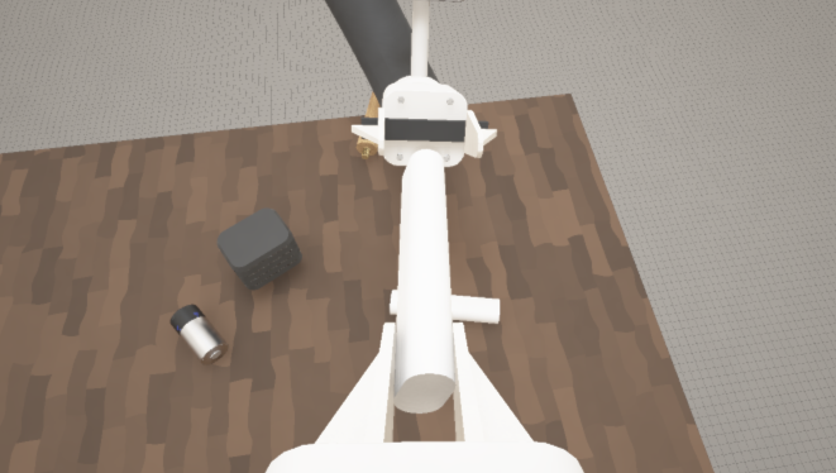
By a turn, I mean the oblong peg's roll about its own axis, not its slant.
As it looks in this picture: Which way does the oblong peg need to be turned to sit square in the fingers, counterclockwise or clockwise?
counterclockwise
